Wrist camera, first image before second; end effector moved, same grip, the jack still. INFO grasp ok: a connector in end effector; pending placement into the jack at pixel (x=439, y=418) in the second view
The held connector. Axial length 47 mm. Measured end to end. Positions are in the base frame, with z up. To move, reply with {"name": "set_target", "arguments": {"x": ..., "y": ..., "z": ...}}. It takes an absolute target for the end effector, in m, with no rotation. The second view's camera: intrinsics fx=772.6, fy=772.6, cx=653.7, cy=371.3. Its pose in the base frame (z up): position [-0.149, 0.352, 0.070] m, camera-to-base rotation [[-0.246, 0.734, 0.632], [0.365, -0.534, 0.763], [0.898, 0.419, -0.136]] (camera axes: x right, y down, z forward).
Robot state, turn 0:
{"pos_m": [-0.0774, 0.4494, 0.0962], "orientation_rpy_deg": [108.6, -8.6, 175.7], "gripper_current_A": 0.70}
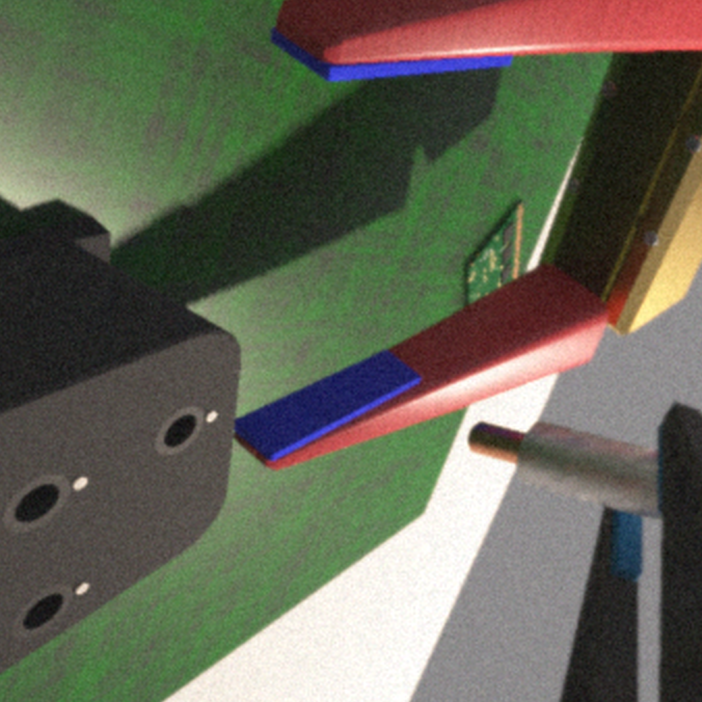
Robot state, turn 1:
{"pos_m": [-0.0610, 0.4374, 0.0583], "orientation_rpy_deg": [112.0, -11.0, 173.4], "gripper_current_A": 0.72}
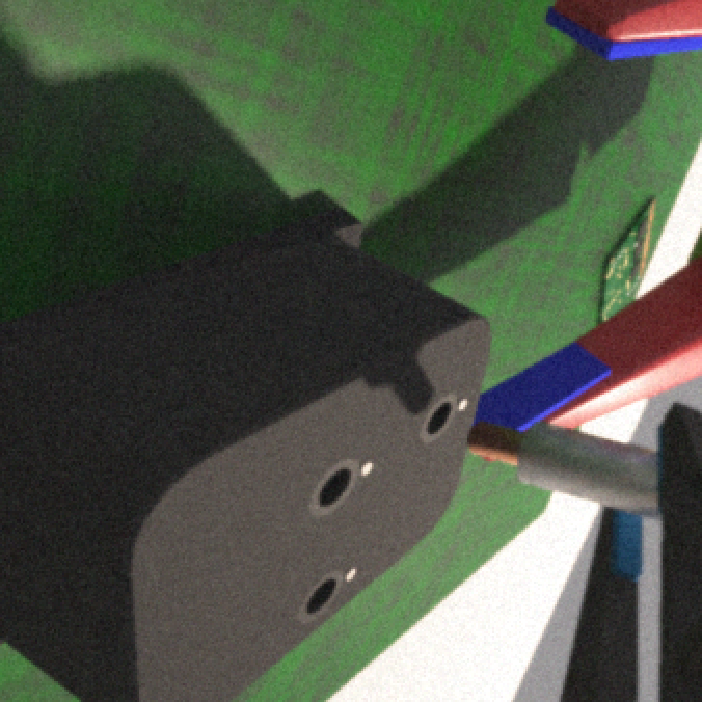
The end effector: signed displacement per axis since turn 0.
[0.0164, -0.0120, -0.0379]
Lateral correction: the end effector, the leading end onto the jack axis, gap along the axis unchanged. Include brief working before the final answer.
Now at [-0.0610, 0.4374, 0.0583]
Move by [-0.0001, -0.0005, -0.0001]
x: -0.0610 - 0.0001 = -0.0611
y: 0.4374 - 0.0005 = 0.4369
z: 0.0583 - 0.0001 = 0.0582
So: {"name": "set_target", "arguments": {"x": -0.0611, "y": 0.4369, "z": 0.0582}}
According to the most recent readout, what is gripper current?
0.72 A
